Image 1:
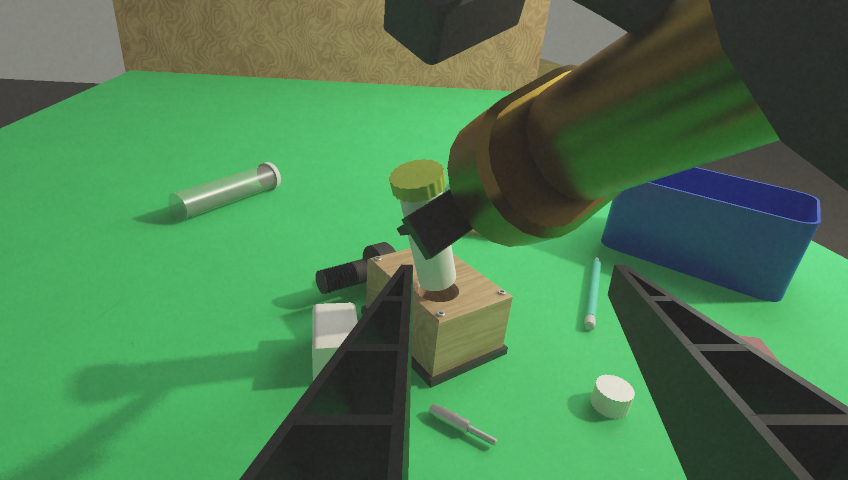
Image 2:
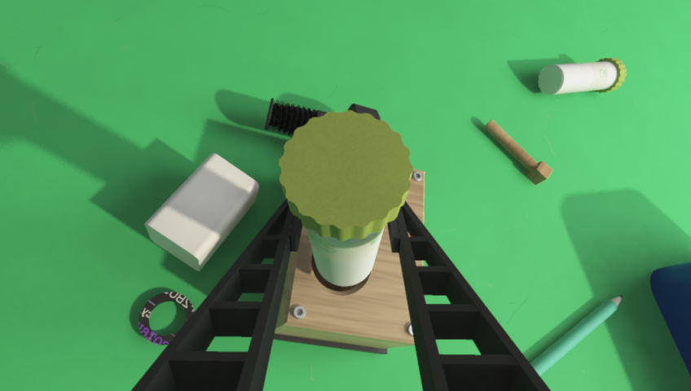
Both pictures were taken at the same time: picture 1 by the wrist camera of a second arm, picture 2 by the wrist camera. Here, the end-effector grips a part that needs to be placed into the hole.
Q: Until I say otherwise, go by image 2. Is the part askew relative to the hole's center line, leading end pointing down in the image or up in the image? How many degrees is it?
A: 1° down
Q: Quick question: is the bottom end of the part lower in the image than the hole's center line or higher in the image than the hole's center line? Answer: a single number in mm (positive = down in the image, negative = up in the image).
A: 0
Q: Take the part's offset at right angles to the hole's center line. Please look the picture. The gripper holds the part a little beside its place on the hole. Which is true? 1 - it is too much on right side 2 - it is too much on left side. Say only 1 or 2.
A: 2
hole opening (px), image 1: (437, 289)
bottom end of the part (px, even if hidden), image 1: (437, 278)
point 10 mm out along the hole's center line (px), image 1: (438, 276)
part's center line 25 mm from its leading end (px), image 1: (431, 250)
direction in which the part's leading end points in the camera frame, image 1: [0.16, 0.77, 0.61]
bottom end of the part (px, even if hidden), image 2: (344, 256)
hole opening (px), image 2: (340, 261)
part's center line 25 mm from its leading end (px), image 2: (344, 239)
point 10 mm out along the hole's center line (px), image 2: (347, 256)
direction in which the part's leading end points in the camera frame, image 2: [-0.01, 0.41, 0.91]
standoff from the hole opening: 9 mm
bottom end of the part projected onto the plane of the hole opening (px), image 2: (338, 261)
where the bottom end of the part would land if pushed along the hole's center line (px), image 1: (436, 290)
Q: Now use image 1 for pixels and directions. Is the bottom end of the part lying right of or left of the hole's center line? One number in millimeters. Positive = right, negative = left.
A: -1
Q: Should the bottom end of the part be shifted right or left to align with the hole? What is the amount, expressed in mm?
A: 1 mm right
